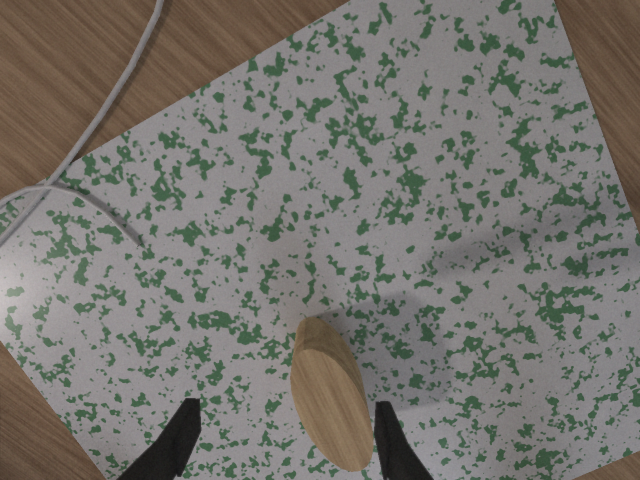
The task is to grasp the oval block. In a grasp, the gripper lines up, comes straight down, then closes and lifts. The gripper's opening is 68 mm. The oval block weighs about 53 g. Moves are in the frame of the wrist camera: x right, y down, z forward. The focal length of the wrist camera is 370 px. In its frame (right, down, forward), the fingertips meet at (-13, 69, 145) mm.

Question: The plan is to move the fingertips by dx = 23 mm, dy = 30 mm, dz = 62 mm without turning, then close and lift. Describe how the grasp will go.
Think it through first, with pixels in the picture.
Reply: Open fingertips: (277, 415) and (399, 417)
Their height above the table: 32 mm
Way in: clear.
The fingers overlap it by 9 mm from their tips.
Width at the pads: 39 mm
Once gripped, the pads press on it about 5° from head-on.
Weight: about 53 g
Center of mass: (331, 389), 10 mm horizontally from the middle of where it's gripped
The pads can hold that.
Answer: It's held firmly, and lifts cleanly.
